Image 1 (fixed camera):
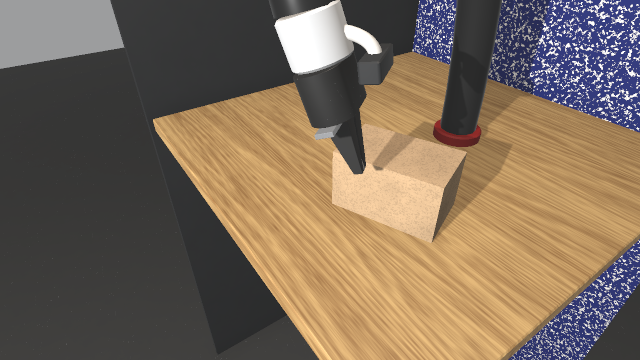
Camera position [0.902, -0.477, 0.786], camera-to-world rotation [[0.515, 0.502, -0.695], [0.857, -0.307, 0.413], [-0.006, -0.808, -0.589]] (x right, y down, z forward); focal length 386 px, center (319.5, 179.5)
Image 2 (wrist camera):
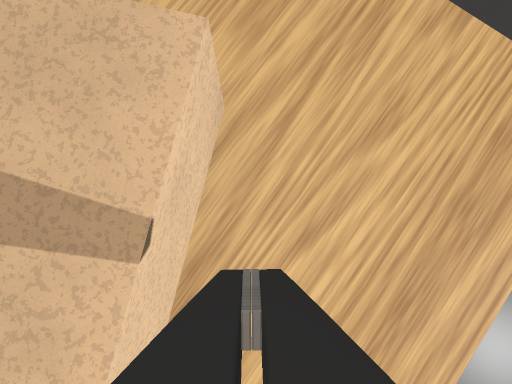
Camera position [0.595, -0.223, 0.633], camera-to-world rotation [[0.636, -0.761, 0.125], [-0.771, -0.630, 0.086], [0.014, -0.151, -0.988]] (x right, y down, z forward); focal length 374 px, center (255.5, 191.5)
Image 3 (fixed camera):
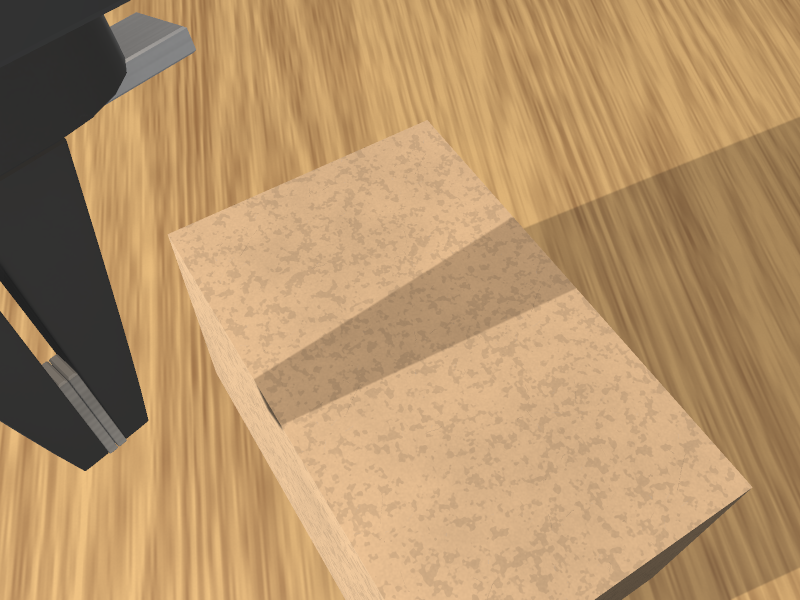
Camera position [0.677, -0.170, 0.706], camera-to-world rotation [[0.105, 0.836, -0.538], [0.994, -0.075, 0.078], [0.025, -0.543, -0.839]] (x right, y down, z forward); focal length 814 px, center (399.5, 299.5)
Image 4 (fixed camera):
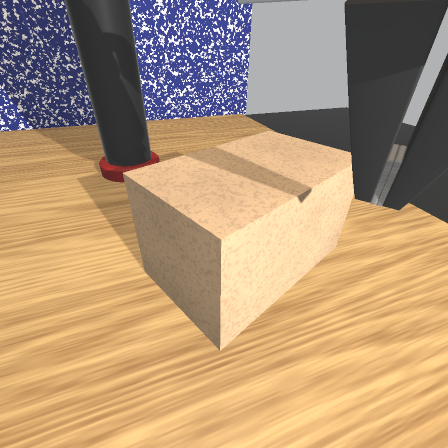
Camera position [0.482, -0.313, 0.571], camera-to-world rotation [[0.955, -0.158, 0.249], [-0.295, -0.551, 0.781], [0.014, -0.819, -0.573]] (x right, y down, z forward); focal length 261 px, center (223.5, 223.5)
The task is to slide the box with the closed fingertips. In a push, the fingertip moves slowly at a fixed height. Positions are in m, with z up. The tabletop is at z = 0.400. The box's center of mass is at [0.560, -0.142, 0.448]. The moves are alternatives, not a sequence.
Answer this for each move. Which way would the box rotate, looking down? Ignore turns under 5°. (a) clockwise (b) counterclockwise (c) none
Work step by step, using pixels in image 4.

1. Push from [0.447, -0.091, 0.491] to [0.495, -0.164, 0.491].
Center of mass: [250, 217]
Path: [100, 159] to [172, 193]
Looking along the push, its line passes 0.066 m right of the center of mass.
Pushing on the right turns it counterclockwise.
Answer: b

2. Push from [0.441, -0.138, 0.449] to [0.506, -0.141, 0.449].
Center of mass: [250, 217]
Path: [101, 237] to [187, 225]
Looking along the push, its line passes 0.001 m right of the center of mass.
That leaves almost no lever to turn it.
Answer: c

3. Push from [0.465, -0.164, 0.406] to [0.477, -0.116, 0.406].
Center of mass: [250, 217]
Path: [145, 293] to [155, 252]
Looking along the push, its line passes 0.087 m left of the center of mass.
Pushing on the left turns it clockwise.
Answer: a

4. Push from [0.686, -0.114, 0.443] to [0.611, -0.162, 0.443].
Center of mass: [250, 217]
Path: [349, 189] to [314, 225]
Looking along the push, its line passes 0.045 m left of the center of mass.
Pushing on the left turns it clockwise.
Answer: a

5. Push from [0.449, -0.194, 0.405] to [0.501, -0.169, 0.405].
Center of mass: [250, 217]
Path: [124, 334] to [191, 289]
Looking along the push, its line passes 0.002 m left of the center of mass.
That leaves almost no lever to turn it.
Answer: c
